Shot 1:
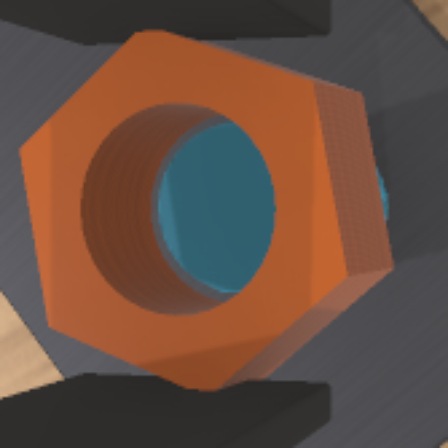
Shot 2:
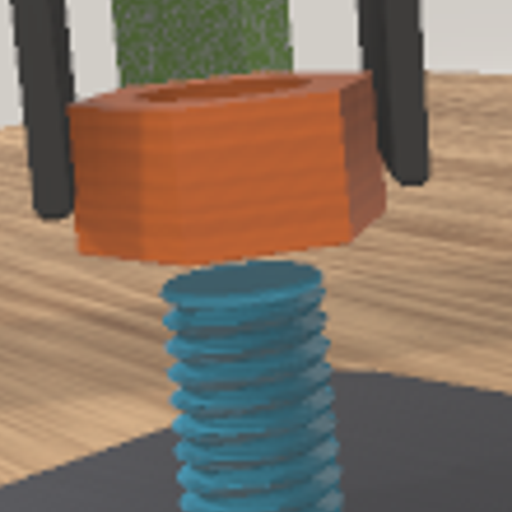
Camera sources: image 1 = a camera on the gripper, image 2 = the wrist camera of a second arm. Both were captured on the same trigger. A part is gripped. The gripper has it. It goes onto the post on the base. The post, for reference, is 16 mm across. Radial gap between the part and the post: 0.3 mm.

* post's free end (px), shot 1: (233,206)
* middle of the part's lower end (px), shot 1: (237,208)
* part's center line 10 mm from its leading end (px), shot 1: (193,208)
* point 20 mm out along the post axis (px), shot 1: (139,207)
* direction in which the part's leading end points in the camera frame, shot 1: [0.40, -0.01, 0.92]
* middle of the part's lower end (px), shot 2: (237,233)
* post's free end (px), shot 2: (241,277)
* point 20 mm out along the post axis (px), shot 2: (222,67)
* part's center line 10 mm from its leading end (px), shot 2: (227,127)
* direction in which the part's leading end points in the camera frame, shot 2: [0.08, 0.99, 0.13]
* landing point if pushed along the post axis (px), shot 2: (241,281)
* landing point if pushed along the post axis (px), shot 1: (256,208)
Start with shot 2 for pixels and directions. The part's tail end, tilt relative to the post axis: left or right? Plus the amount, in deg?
0 deg
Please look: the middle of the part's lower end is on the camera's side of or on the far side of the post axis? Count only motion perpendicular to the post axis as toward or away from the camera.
camera's side
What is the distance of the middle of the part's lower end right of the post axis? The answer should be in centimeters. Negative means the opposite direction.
0.0
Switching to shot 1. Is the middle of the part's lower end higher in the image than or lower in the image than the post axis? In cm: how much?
0.0 cm
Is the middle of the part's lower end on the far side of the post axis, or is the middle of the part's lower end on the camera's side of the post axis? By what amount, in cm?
0.2 cm to the camera's side
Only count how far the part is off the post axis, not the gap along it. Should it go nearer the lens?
No
